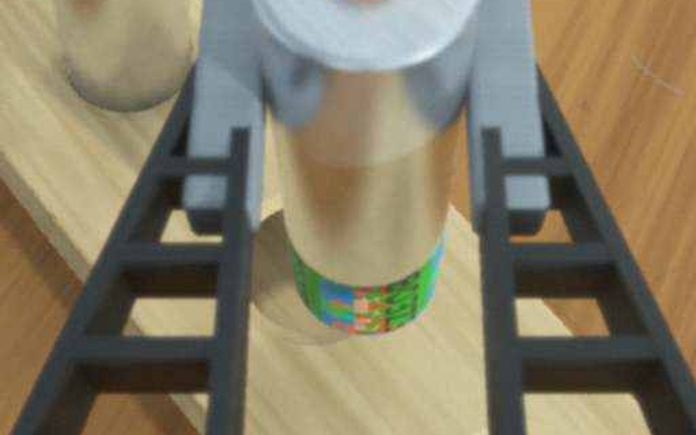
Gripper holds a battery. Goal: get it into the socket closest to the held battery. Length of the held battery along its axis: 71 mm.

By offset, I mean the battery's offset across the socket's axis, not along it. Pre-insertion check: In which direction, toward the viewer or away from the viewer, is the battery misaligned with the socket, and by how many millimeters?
Toward the viewer, 3.1 mm
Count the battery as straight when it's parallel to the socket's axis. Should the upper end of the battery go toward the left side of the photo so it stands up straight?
No
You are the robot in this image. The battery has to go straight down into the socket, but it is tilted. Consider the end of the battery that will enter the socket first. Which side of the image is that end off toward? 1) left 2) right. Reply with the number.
2
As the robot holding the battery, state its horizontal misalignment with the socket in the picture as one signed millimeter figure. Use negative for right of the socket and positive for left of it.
-7.8 mm
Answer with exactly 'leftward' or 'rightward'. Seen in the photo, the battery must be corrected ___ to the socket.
leftward
